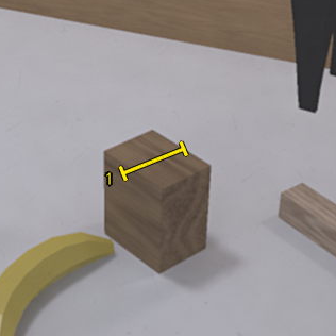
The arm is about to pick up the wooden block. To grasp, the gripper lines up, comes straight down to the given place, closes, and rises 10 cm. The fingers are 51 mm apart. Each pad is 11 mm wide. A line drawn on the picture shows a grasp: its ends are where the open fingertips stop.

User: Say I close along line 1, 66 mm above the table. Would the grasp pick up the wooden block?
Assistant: Yes
